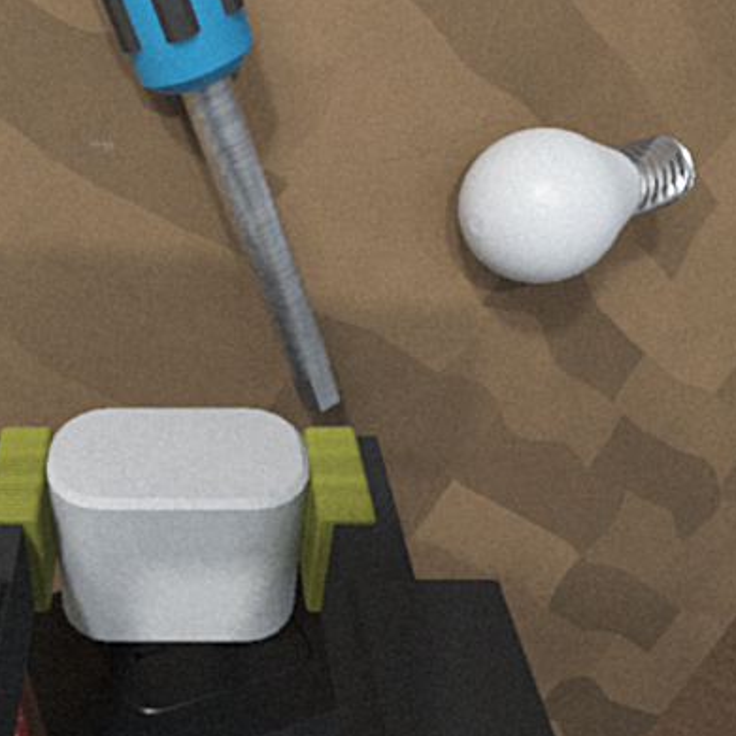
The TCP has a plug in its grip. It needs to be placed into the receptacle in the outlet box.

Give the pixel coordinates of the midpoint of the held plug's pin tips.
[178, 640]
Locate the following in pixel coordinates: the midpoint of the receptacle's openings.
[199, 632]
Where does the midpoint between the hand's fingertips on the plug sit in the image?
[178, 474]
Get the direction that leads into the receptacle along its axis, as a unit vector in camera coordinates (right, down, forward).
[-0.01, 0.93, 0.38]
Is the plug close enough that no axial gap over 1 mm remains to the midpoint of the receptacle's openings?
Yes
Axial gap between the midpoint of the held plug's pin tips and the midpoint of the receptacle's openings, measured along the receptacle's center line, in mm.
0.6 mm
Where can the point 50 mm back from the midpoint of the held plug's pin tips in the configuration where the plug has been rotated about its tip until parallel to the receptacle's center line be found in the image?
[180, 427]
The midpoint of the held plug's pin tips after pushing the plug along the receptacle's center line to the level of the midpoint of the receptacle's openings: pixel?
[178, 642]
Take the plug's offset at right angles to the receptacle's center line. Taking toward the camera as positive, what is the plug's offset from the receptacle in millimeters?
2.9 mm
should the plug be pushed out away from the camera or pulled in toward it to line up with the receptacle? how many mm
pushed out away from the camera, 2.9 mm
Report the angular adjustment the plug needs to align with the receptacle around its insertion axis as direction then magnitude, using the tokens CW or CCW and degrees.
CCW 22
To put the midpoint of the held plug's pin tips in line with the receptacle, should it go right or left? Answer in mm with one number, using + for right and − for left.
4.3
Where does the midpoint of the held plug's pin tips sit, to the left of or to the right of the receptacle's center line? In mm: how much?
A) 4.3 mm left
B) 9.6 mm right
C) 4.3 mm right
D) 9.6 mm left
A
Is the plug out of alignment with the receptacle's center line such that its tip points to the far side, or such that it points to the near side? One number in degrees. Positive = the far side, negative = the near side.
13
